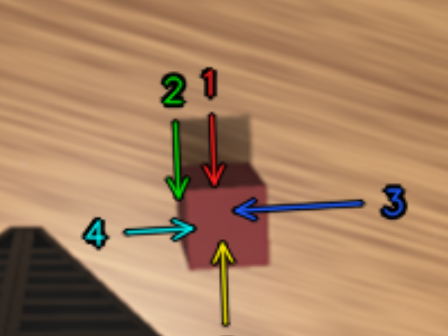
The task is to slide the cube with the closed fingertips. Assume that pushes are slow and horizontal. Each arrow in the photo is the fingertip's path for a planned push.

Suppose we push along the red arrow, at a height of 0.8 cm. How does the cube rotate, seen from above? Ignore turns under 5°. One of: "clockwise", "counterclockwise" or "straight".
straight
